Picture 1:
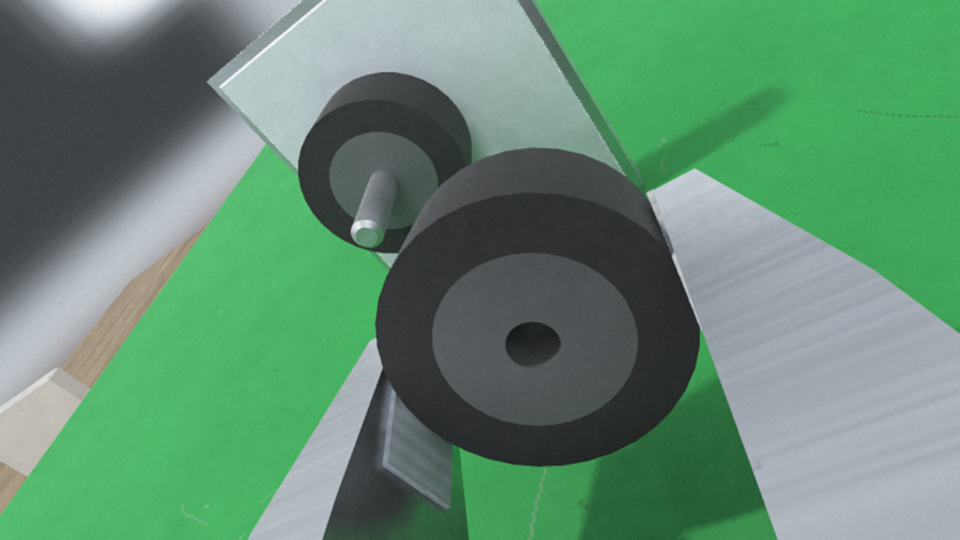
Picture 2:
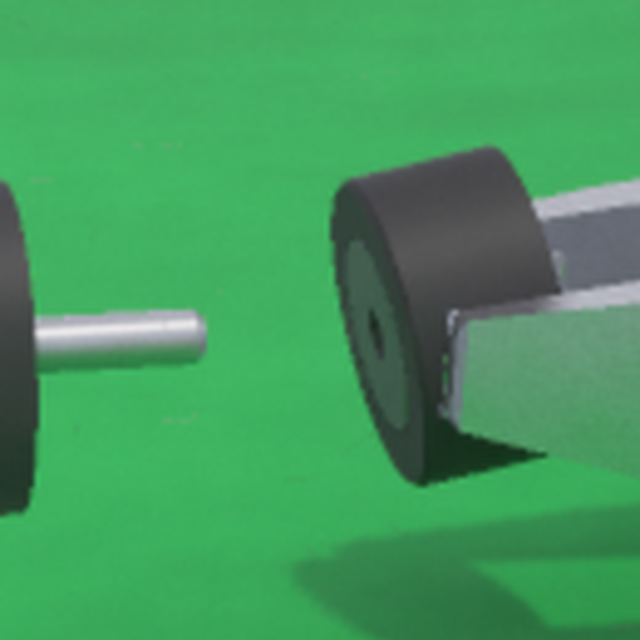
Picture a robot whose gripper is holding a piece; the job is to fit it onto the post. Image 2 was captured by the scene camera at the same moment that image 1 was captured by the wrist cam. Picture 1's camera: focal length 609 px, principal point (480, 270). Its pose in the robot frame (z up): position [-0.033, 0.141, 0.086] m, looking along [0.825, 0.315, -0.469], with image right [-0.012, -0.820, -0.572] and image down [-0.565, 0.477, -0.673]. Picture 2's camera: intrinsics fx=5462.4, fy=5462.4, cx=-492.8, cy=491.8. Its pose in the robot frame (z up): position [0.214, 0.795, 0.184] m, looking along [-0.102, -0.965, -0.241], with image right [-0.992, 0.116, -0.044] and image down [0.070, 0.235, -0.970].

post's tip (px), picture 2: (203, 336)
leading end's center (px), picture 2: (376, 335)
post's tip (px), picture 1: (366, 236)
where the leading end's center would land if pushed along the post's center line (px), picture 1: (529, 186)
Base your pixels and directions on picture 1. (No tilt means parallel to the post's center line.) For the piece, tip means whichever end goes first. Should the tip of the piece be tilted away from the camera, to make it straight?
No
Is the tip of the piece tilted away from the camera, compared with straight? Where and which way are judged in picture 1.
Yes
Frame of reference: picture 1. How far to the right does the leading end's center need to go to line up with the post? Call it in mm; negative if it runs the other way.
-29.1
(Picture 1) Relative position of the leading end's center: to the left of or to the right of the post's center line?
right
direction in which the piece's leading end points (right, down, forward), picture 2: [-0.97, 0.24, -0.04]
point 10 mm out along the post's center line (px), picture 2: (289, 331)
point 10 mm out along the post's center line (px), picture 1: (356, 266)
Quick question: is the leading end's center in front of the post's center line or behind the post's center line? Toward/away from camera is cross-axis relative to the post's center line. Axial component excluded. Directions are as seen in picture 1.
in front
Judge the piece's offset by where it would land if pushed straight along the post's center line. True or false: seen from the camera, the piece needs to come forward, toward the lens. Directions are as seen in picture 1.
False
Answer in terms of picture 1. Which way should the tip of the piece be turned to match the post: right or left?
Left
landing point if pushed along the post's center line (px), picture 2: (152, 348)
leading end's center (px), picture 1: (536, 275)
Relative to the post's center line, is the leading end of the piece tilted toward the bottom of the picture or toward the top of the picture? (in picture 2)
down
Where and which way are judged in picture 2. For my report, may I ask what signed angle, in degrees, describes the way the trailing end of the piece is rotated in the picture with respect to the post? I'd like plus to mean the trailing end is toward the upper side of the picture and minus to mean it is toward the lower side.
+10.3°
